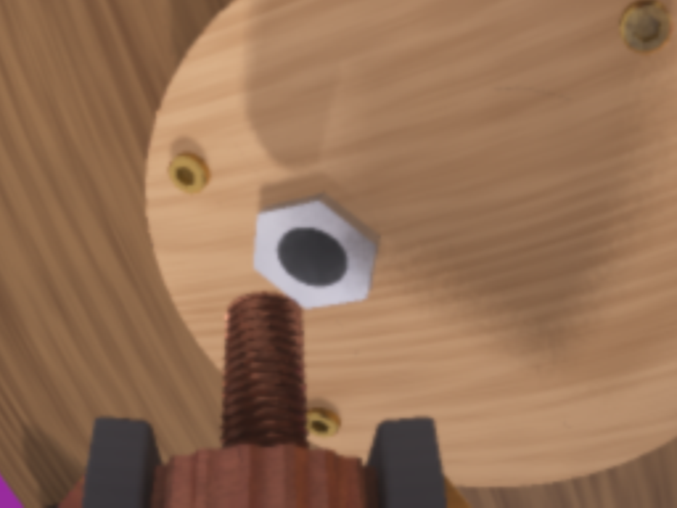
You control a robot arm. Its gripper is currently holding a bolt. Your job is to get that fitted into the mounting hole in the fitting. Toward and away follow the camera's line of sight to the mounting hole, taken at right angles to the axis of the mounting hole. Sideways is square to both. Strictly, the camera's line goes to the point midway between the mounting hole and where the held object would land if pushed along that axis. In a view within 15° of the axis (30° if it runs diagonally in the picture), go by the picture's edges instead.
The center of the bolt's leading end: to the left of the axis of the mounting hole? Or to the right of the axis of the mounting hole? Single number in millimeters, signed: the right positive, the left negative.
-1.3

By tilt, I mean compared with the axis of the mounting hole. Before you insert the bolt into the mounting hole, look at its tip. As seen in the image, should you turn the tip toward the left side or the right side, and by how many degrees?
The right side, 27 degrees

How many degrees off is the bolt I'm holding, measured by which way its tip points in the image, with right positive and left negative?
-27°

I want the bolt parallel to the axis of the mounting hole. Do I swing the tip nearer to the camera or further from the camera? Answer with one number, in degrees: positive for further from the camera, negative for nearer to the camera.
6

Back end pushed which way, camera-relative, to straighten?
Toward the camera.

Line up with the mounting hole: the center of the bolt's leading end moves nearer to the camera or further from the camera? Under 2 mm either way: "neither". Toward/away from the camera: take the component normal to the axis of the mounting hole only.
nearer

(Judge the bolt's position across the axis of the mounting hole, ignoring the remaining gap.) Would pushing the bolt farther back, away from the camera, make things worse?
Yes
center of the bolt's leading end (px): [264, 311]
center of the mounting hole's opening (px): [311, 257]
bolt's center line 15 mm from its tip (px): [264, 410]
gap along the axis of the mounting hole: 11.5 mm
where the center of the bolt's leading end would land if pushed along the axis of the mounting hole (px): [296, 264]
